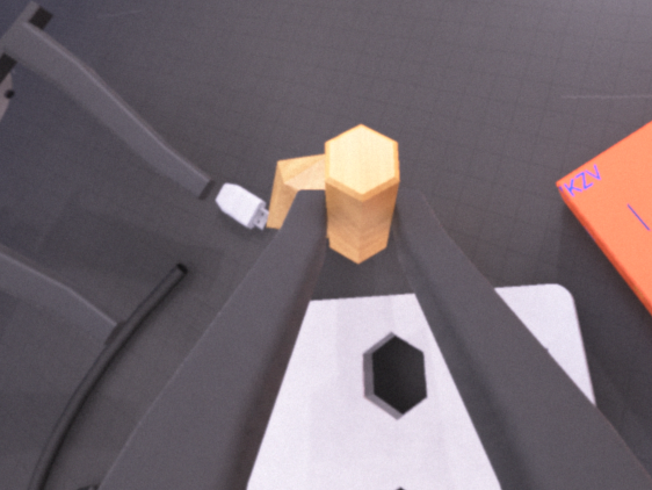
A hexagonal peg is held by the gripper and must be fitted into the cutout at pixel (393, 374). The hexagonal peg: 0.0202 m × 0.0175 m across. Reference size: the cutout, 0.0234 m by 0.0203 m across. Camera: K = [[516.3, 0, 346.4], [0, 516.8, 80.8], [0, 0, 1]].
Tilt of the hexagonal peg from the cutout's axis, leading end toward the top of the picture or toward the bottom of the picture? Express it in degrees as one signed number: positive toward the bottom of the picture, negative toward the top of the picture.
12

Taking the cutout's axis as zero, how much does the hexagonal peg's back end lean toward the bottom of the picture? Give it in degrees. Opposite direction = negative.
-12

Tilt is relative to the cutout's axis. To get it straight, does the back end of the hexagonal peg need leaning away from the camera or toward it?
Away from the camera

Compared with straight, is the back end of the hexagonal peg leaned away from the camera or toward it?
Toward the camera

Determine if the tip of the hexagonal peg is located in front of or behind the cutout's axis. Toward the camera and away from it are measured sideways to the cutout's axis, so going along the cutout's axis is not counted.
Behind

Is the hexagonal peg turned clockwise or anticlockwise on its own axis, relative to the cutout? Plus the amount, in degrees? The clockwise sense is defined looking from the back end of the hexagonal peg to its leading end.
0 degrees

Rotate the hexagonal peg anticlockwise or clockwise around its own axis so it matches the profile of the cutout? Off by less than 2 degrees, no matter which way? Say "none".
none

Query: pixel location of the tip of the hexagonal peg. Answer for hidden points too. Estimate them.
x=357, y=232

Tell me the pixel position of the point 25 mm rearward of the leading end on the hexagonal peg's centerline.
x=359, y=203

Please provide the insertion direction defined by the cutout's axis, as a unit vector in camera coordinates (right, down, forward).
[0.44, 0.40, 0.81]

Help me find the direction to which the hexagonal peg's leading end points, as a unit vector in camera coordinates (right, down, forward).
[0.00, 0.57, 0.82]

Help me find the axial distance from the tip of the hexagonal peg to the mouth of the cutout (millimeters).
14.5

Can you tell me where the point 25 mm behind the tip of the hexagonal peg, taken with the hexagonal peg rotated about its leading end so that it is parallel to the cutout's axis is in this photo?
x=320, y=218

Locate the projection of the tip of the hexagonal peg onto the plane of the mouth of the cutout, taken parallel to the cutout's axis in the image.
x=375, y=239
